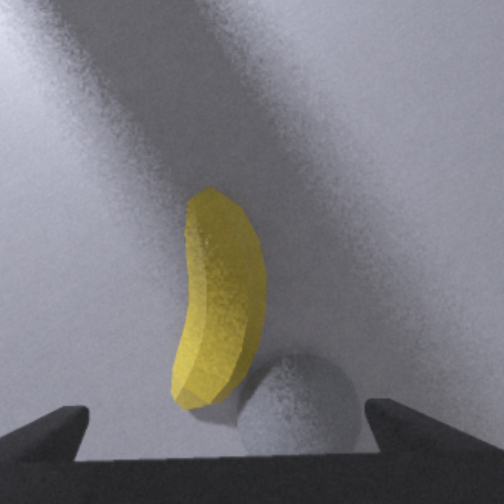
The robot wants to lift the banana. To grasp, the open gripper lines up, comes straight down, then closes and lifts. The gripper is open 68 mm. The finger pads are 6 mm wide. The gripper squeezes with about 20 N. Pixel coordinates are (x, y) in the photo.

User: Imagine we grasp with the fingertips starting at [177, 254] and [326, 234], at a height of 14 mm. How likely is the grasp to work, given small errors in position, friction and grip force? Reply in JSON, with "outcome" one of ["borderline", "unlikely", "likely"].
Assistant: {"outcome": "borderline"}
